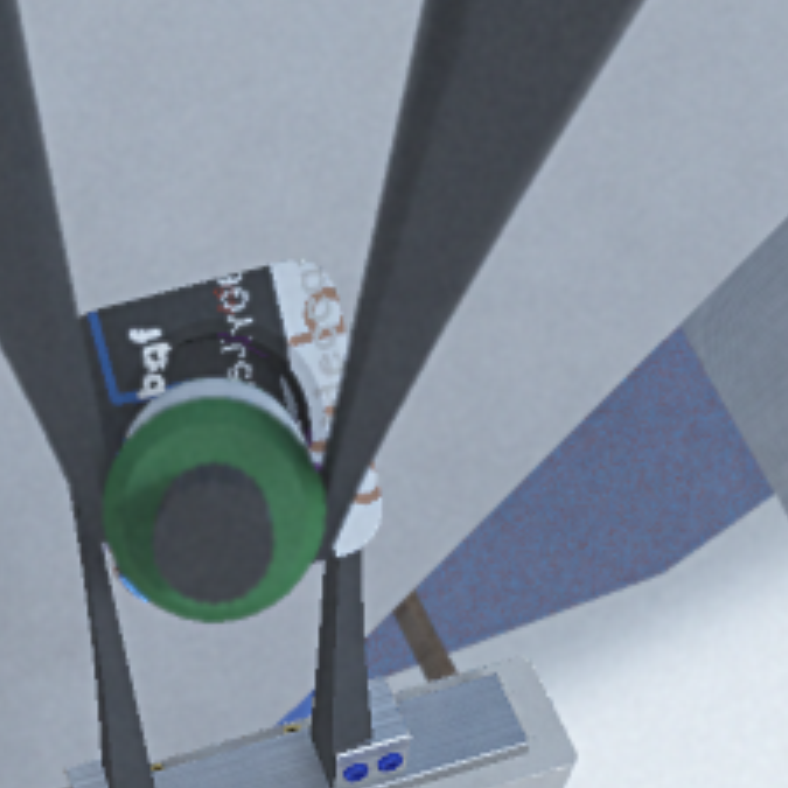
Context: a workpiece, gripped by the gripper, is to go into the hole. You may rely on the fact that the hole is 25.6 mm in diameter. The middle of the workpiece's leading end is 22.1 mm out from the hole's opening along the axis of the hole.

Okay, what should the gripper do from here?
Tilt the workpiece's back end 9° to the right and 10° toward the top of the picture, pivoting on its leading end. Move the workpiece 0.0048 m to the right and 0.0064 m toward the top of the picture. Then guide it straight in.

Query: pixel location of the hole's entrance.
[224, 429]

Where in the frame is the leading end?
[214, 474]

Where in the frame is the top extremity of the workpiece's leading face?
[214, 393]

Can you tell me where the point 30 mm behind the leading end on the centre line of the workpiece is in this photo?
[213, 523]

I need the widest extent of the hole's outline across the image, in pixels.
192 px

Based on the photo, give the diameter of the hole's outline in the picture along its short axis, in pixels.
181 px

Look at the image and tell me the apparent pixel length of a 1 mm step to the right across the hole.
7.1

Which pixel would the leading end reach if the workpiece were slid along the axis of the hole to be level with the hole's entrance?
[190, 477]
